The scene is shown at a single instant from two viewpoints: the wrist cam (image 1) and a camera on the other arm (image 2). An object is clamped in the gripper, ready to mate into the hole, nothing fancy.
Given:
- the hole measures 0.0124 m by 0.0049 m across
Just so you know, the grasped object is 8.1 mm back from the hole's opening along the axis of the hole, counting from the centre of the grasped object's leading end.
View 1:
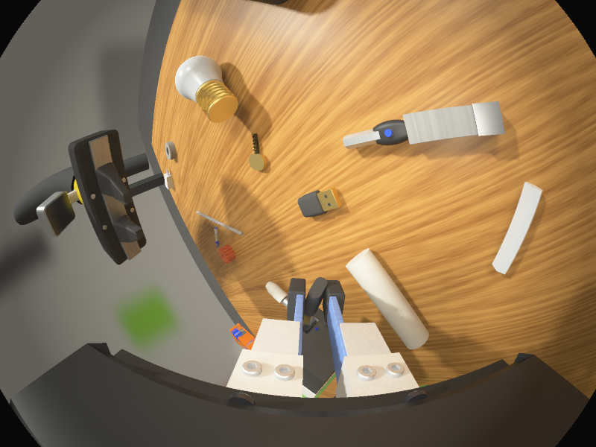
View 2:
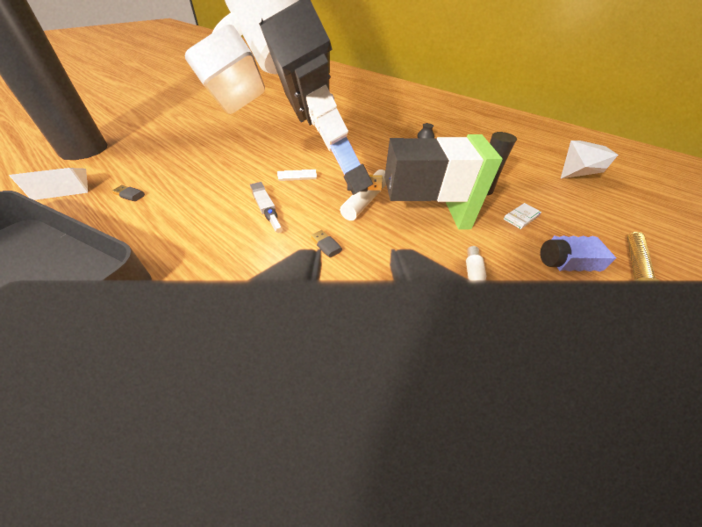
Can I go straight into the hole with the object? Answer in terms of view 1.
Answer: No. Swing the object's tail end 4° left, pivoting on its leading end. Turn it 14° clockwise, as seen from its tail end. Shift the object 2 mm right and 1 mm to the near side. Then push it straight in.
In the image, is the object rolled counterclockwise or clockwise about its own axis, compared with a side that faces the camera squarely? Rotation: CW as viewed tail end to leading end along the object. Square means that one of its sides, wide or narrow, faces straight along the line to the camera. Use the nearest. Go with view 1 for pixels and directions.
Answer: Clockwise
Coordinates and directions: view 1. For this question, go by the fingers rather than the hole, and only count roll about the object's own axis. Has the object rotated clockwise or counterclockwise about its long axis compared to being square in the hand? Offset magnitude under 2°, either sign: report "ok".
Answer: Clockwise
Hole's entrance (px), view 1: [310, 324]
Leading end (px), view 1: [308, 316]
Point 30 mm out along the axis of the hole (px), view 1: [315, 296]
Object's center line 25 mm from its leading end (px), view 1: [316, 292]
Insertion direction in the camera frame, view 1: [-0.05, 0.83, 0.55]
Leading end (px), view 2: [381, 182]
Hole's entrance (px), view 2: [390, 181]
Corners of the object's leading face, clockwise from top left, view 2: [382, 175], [382, 176], [381, 190], [381, 188]
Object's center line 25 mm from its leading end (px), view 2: [352, 182]
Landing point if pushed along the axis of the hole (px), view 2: [391, 182]
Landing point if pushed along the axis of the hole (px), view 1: [307, 322]
